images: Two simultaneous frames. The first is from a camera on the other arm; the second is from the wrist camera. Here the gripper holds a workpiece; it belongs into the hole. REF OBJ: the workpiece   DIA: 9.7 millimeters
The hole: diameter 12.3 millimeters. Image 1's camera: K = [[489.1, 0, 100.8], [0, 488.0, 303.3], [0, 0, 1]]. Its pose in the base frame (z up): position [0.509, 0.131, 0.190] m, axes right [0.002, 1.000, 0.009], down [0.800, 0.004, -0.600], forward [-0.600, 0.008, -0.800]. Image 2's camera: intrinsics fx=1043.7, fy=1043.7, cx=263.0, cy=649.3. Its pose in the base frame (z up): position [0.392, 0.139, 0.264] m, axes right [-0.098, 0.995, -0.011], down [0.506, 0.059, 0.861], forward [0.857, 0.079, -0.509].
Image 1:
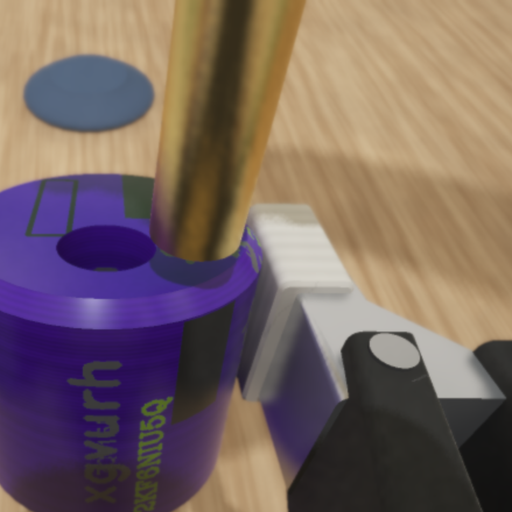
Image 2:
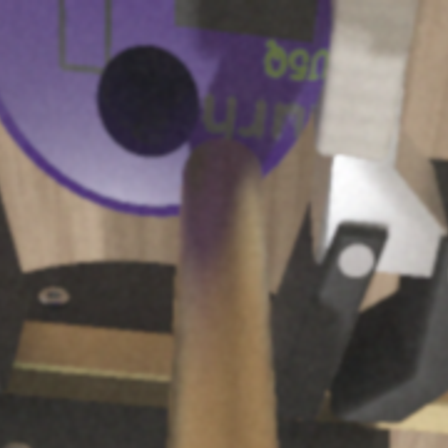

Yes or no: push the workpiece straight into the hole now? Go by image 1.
No. Swing the workpiece's rear end 2 deg to the left and 9 deg further from the camera, pivoting on its tip. Move the workpiece 9.9 mm to the left and 5.3 mm further from the camera. Then push it straight in.
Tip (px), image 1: (194, 233)
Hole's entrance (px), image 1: (106, 246)
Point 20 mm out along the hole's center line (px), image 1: (109, 68)
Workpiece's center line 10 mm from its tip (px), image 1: (211, 144)
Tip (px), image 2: (222, 179)
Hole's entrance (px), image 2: (148, 103)
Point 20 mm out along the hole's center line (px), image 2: (136, 152)
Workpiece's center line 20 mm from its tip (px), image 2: (222, 267)
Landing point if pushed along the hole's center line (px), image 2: (222, 167)
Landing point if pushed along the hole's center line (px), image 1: (189, 273)
